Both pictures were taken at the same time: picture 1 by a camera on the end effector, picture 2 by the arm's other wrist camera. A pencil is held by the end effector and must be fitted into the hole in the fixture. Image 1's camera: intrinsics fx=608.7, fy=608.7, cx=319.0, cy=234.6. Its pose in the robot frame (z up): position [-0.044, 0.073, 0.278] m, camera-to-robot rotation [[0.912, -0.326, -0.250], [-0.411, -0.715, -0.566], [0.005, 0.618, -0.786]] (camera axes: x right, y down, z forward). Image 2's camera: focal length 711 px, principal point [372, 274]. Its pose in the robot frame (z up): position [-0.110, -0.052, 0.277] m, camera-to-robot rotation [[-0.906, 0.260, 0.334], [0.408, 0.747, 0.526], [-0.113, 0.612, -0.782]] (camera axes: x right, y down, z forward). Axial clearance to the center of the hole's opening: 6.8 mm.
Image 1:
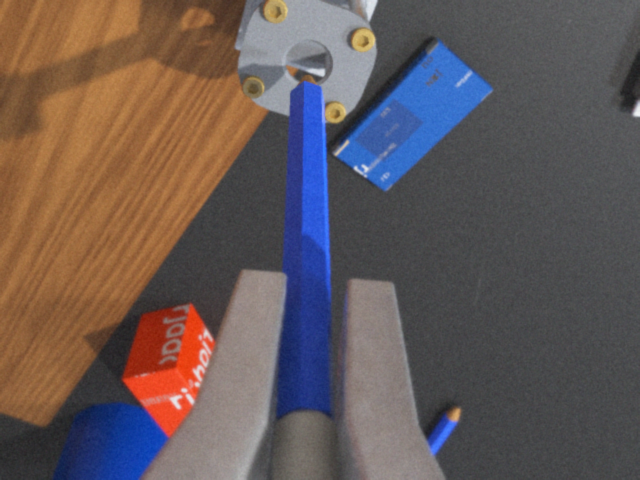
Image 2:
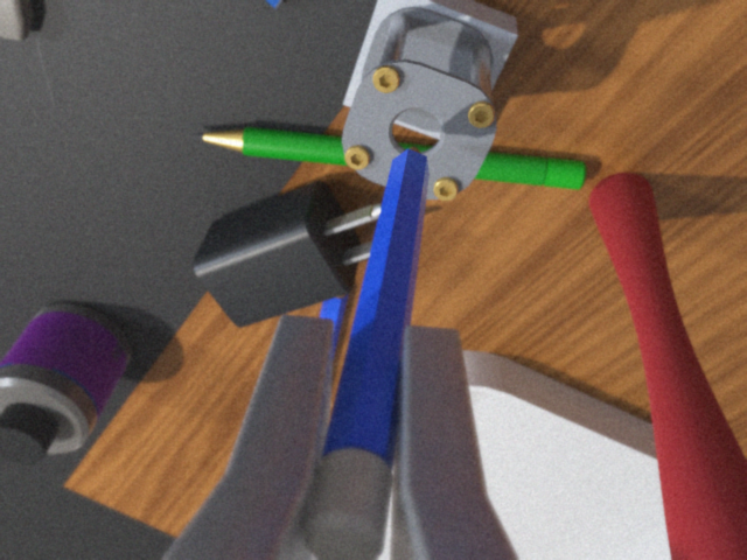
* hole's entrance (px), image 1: [307, 64]
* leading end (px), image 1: [307, 73]
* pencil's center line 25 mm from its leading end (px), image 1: [307, 129]
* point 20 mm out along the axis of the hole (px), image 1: [306, 97]
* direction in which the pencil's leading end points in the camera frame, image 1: [-0.01, -0.69, 0.72]
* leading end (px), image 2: [414, 148]
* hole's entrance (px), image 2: [416, 133]
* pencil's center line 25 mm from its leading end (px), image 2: [405, 195]
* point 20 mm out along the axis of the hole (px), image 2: [410, 176]
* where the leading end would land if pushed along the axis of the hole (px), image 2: [416, 134]
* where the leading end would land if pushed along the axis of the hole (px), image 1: [307, 63]
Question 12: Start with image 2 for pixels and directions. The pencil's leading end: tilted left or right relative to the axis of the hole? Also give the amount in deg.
0.9° right
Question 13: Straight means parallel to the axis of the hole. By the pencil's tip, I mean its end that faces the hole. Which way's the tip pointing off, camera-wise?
Away from the camera.
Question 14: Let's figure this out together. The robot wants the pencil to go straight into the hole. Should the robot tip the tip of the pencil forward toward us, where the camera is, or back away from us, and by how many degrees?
Forward toward us, 5.6 degrees.
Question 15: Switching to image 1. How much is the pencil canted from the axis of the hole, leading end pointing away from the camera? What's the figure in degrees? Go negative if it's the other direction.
-5.6
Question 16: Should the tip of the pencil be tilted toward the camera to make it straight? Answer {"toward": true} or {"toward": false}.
{"toward": false}
